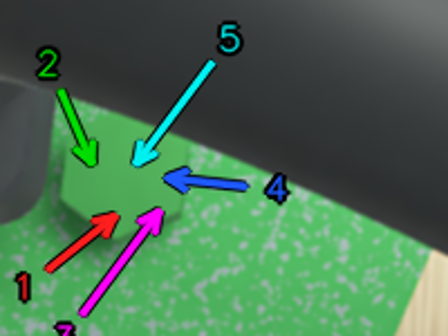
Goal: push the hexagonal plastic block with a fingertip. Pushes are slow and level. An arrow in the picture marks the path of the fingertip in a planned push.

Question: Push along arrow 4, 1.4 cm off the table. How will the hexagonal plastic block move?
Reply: It slides along with almost no turn.
